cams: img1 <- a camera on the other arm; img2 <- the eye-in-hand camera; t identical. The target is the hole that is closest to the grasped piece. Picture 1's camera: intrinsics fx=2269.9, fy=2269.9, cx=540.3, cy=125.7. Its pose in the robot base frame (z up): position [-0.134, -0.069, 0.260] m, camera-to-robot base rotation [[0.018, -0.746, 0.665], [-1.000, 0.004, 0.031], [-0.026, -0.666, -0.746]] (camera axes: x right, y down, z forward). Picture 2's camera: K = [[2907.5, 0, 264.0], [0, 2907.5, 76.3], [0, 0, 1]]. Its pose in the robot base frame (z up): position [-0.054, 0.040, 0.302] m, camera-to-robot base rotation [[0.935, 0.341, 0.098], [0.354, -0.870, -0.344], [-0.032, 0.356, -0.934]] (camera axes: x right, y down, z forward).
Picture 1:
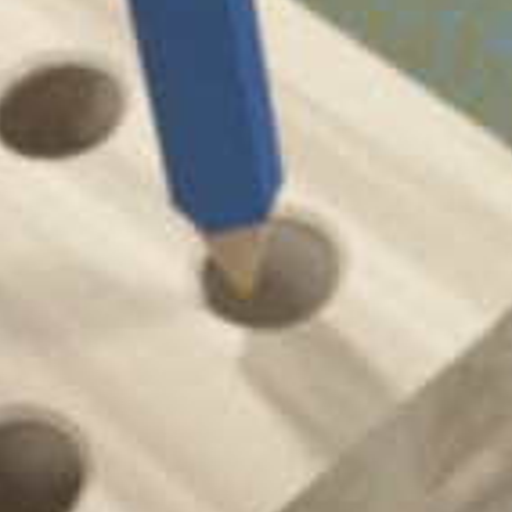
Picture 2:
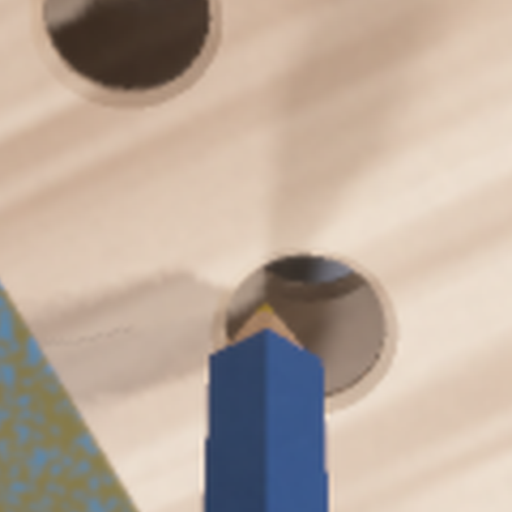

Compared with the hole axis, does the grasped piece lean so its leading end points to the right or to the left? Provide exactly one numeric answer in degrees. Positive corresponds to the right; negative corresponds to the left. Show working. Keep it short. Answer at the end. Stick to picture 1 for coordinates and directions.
Leading end at (246, 290)
20 mm back along its center line: (212, 107)
If it were straight, that would be at (211, 114)
The difference has a component of 2.0 px to the right
At about 14.49 px/mm, that's 2.0 / 14.49 = 0.1 mm
Its tail end leans asin(0.1 / 20) = 0° that way
Answer: 0
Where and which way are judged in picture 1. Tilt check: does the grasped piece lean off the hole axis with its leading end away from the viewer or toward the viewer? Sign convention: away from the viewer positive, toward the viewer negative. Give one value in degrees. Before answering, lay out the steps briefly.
If it were straight, the grasped piece would be seen about 39° from end-on
It's seen about 40° from end-on
Its tail end leans 40 - 39 = 1° away from the viewer, so its leading end points toward the viewer
Answer: -1
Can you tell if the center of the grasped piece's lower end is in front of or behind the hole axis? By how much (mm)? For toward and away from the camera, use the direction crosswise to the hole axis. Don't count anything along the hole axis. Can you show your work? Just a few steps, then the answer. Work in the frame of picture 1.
Picture 1: leading end at (246, 290), hole at (268, 266)
Picture 2: leading end at (264, 310), hole at (305, 332)
Let g be the gap along the axis, d the offset away from picture 1's camera, and s the offset to the right in picture 1
s ≈ -1.9 mm
In picture 1 it looks -1.5 mm out along the axis: 0.63 g + 0.78 d + 0.01 s = -1.5
In picture 2 it looks -2.8 mm across the axis (right is positive): 1.0 d - 0.08 s = -2.8
Solving: g = 1.3 mm, d = -3.0 mm
Answer: in front, 3.0 mm
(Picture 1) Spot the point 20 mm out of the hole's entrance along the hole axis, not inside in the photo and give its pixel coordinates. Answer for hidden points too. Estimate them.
(235, 92)
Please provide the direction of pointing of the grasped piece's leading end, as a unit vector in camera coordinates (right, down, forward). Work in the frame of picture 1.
[0.03, 0.69, 0.72]
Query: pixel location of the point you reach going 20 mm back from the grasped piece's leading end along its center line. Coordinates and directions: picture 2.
(264, 453)
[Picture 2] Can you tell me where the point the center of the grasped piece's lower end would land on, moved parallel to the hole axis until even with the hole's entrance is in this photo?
(265, 302)
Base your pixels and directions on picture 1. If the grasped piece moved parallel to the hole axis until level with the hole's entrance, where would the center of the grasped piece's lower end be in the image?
(248, 301)
